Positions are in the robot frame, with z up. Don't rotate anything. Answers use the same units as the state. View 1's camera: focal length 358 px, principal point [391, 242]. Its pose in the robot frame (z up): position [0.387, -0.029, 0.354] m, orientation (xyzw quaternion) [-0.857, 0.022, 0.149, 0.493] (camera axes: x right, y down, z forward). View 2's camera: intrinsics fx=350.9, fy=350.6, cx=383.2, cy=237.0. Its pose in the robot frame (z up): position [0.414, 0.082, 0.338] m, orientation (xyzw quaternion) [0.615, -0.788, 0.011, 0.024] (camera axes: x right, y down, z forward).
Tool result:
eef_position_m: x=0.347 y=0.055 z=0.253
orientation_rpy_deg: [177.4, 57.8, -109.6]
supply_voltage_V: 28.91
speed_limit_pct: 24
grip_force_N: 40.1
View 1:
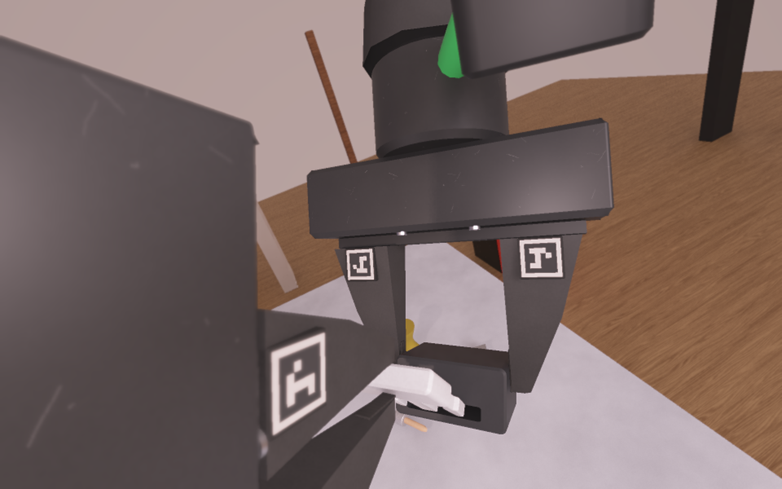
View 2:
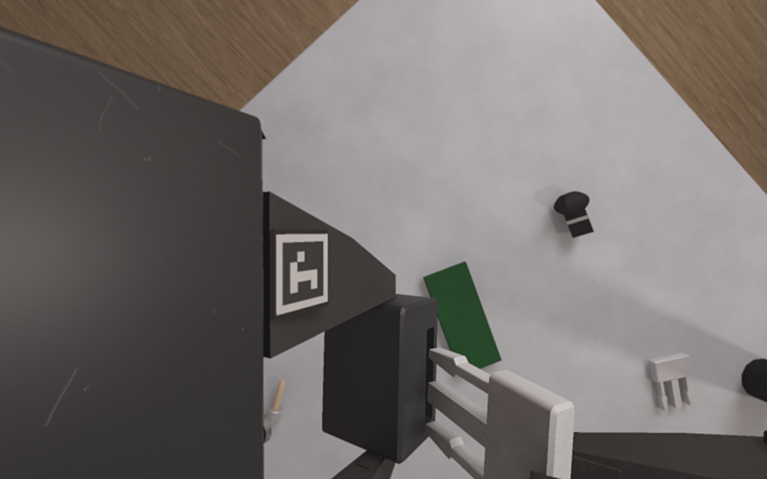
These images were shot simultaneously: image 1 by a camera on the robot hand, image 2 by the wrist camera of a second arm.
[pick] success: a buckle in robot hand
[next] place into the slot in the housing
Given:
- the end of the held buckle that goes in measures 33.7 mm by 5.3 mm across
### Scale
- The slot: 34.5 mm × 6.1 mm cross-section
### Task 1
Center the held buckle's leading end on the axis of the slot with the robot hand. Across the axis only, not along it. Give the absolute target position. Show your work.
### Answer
Now at x=0.347 y=0.055 z=0.253
Move by x=0.004 y=-0.002 z=-0.001
x: 0.347 + 0.004 = 0.351
y: 0.055 - 0.002 = 0.053
z: 0.253 - 0.001 = 0.252
Answer: x=0.351 y=0.053 z=0.252
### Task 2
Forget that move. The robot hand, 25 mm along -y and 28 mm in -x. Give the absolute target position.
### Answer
x=0.319 y=0.030 z=0.253
